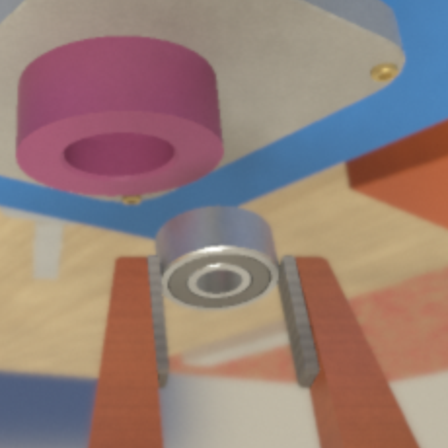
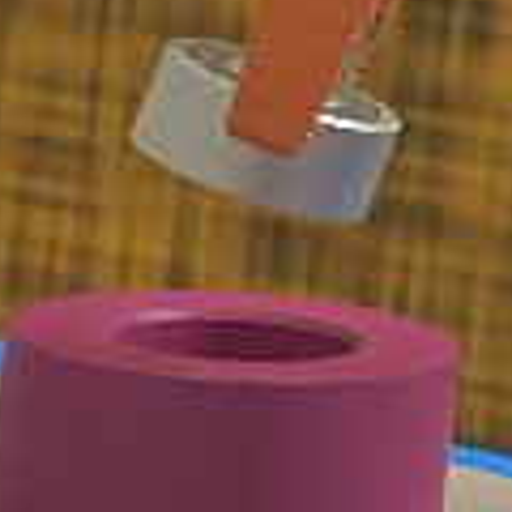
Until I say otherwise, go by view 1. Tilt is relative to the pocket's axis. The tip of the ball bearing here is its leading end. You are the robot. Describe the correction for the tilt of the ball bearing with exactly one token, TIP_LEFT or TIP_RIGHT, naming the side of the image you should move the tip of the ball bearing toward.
TIP_RIGHT
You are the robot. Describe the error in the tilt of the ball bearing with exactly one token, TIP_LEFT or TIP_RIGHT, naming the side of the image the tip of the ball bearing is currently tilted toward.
TIP_LEFT
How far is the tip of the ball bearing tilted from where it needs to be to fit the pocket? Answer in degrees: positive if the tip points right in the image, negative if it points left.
-1.9°
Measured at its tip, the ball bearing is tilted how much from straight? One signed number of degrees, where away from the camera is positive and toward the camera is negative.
+15.3°
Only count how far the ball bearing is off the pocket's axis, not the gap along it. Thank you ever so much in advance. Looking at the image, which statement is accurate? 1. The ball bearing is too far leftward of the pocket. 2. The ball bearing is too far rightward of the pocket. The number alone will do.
2
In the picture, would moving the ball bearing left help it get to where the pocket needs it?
Yes
